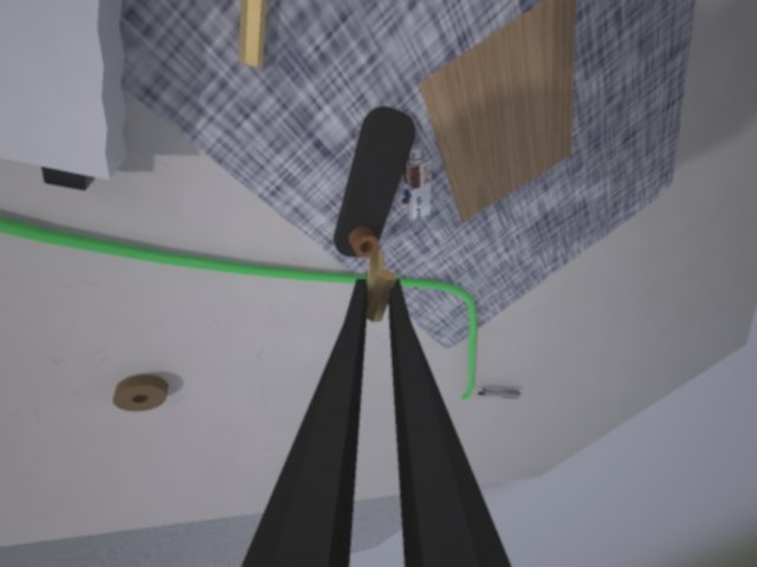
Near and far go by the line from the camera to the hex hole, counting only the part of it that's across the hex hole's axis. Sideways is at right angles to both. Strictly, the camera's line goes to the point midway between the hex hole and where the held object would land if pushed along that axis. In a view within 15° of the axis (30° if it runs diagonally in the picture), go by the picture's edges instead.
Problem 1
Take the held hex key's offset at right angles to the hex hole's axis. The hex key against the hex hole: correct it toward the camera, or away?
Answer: away

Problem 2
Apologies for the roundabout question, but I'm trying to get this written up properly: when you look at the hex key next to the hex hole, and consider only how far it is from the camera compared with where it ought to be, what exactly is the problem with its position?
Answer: It's too close to the camera

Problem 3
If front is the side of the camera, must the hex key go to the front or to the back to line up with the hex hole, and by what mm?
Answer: To the back, 1.8 mm.

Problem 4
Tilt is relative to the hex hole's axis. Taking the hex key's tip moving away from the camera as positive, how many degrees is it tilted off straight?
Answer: 17°

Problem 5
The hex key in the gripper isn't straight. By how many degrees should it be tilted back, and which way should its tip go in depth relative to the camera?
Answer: 17°, tip toward the camera

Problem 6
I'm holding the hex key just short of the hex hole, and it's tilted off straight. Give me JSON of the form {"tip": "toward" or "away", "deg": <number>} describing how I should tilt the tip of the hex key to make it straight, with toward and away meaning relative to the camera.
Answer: {"tip": "toward", "deg": 17}

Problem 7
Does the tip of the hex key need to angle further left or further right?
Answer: Further left

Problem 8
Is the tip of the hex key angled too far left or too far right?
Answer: Too far right

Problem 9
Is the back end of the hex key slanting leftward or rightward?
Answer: It slants leftward.

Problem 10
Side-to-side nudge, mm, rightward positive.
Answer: -1.9 mm

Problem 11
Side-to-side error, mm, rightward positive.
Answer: 1.9 mm
